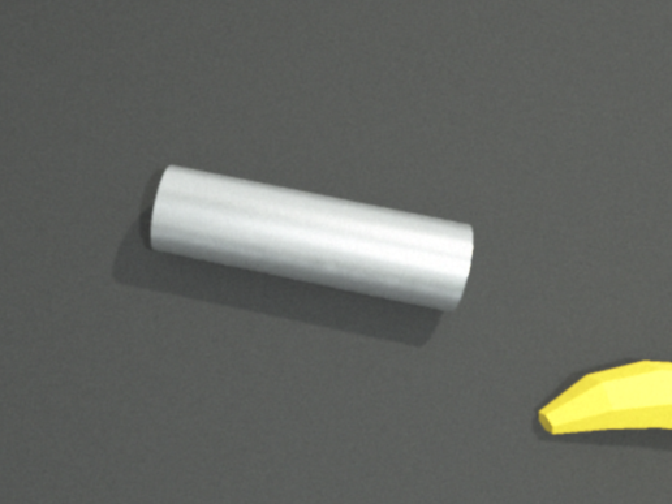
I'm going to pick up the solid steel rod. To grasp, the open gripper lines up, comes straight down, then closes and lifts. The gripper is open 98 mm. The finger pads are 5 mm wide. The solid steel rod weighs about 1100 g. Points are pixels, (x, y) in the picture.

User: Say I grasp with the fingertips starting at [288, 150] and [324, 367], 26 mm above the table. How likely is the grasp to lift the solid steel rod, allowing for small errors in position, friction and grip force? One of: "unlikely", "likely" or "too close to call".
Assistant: unlikely
